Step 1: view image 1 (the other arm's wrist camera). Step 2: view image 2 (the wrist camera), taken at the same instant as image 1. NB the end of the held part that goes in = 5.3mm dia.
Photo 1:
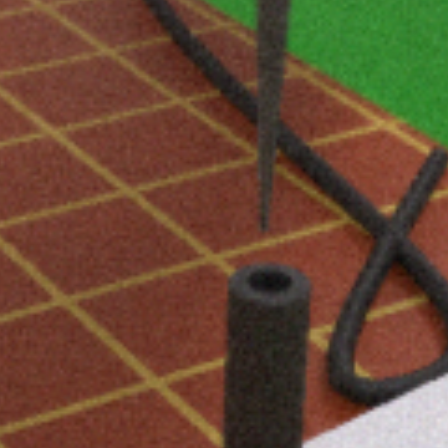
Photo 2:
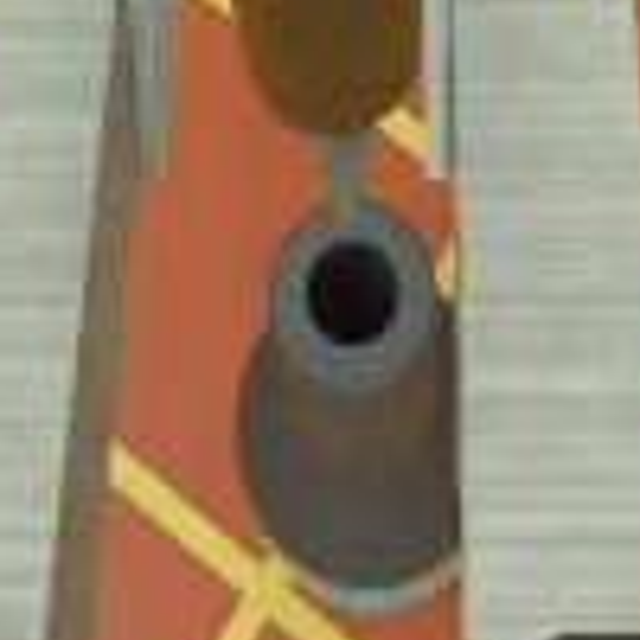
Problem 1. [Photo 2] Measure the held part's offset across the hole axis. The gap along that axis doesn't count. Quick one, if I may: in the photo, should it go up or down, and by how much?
Down, 2 mm
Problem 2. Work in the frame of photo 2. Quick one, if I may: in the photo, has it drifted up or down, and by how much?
Up, 2 mm
